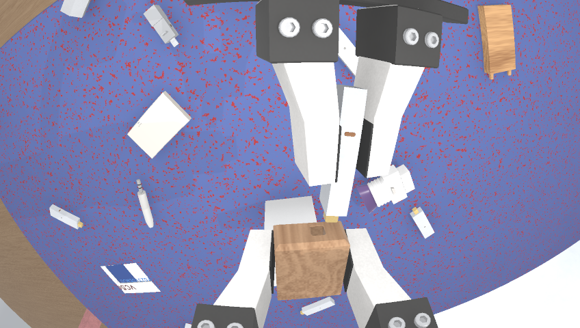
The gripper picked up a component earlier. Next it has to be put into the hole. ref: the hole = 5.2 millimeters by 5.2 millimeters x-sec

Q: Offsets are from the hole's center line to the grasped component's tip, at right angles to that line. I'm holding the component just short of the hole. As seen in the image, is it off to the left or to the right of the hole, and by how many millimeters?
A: To the right, 4.2 mm
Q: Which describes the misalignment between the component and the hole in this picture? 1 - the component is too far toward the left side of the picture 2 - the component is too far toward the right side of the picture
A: 2
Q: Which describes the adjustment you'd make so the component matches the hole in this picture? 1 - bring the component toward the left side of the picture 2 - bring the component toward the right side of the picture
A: 1
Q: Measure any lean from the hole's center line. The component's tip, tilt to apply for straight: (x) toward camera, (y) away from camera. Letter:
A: y
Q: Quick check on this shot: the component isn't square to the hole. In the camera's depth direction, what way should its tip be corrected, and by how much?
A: Away from the camera, 7.6°
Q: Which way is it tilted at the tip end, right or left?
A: left
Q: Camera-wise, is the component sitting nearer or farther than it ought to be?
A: farther
